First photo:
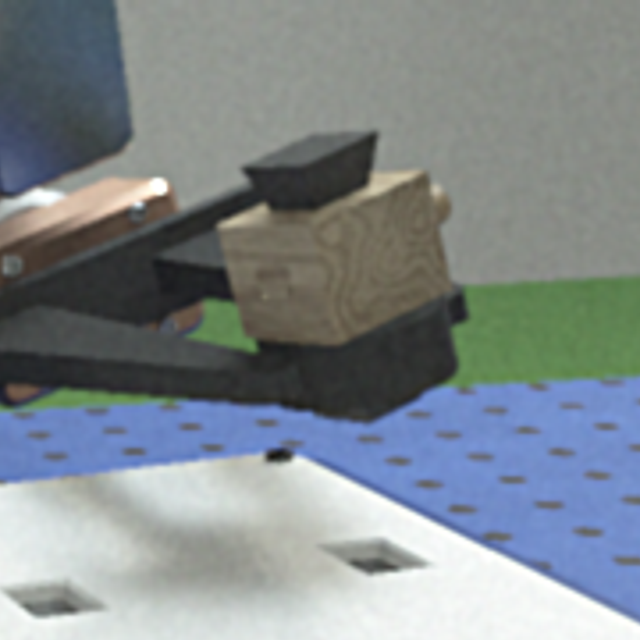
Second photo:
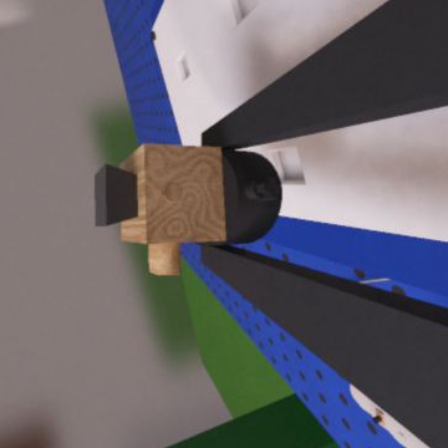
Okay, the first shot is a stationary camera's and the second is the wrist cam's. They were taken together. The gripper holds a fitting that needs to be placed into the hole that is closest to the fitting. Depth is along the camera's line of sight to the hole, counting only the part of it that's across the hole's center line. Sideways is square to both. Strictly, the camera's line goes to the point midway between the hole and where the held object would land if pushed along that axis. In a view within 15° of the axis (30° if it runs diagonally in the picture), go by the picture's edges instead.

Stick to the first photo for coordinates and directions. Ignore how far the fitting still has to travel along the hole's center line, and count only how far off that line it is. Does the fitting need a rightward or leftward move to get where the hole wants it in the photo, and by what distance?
Rightward, 4.7 mm

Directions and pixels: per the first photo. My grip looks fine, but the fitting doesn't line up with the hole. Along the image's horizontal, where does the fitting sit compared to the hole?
To the left of it.

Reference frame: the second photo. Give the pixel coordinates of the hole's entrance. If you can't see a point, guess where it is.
[285, 166]

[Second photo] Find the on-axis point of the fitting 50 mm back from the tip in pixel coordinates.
[107, 197]

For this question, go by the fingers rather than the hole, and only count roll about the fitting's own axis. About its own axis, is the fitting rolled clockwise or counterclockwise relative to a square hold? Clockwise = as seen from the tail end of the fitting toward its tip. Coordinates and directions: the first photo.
Counterclockwise

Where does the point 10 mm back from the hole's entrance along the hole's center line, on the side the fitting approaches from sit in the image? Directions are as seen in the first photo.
[381, 506]

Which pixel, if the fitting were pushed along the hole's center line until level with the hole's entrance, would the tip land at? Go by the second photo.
[316, 177]

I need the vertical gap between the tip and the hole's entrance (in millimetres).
24.7 mm

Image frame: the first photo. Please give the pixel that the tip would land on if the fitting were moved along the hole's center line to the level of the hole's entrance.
[353, 528]

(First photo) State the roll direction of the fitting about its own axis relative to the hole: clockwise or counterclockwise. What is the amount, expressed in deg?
Counterclockwise, 6 degrees

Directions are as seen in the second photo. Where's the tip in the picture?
[252, 197]

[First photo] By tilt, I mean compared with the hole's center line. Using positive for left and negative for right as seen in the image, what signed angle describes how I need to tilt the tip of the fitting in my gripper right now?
18°

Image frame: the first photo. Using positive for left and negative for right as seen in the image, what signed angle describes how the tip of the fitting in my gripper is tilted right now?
-18°

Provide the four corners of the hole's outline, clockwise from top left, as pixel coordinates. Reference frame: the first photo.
[320, 546], [380, 538], [431, 565], [370, 573]

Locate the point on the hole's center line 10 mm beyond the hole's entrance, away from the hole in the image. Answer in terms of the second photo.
[262, 173]

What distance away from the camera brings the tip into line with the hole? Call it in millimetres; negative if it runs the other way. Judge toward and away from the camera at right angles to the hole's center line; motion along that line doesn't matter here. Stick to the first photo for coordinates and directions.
-16.1

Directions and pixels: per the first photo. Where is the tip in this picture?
[367, 408]

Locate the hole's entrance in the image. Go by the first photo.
[375, 555]

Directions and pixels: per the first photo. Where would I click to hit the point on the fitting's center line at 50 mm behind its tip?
[310, 160]
